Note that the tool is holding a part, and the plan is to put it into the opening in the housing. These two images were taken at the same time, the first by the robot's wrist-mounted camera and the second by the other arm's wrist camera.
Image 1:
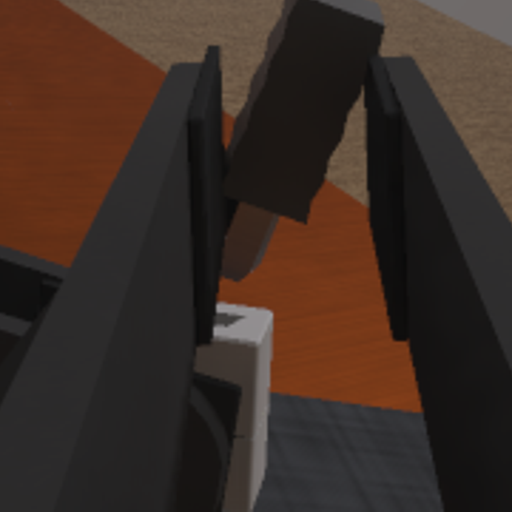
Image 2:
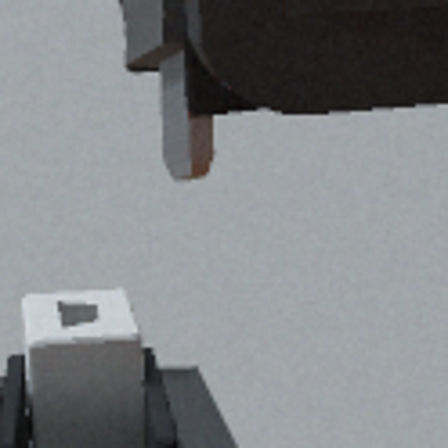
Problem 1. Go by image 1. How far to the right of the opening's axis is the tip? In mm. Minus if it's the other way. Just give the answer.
1.8

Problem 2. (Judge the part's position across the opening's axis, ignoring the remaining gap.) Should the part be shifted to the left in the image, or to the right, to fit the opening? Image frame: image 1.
It should be shifted to the left.

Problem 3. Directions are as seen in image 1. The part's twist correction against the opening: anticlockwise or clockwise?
The twist correction is clockwise.

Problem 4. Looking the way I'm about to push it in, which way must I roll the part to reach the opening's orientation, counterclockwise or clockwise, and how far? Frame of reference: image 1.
Clockwise, 14°.

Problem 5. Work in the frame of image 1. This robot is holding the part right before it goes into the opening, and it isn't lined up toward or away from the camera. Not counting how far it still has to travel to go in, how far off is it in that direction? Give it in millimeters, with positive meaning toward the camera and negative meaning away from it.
+12.5 mm

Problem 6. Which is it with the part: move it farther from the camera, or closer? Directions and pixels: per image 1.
Move it farther from the camera, 12.5 mm.

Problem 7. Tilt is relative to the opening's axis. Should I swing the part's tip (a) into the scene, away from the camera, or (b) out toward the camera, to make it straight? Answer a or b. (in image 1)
b

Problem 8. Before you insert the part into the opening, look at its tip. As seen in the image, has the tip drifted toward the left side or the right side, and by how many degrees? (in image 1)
The left side, 18 degrees

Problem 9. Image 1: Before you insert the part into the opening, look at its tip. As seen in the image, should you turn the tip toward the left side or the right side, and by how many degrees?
The right side, 18 degrees
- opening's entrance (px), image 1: (212, 317)
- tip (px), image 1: (227, 274)
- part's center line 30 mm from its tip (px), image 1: (312, 66)
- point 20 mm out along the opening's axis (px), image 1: (219, 176)
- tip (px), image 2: (192, 177)
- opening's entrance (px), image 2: (79, 313)
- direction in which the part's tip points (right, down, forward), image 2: [0.03, 0.98, -0.18]
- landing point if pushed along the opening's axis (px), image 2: (196, 293)
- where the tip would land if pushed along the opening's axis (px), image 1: (223, 363)
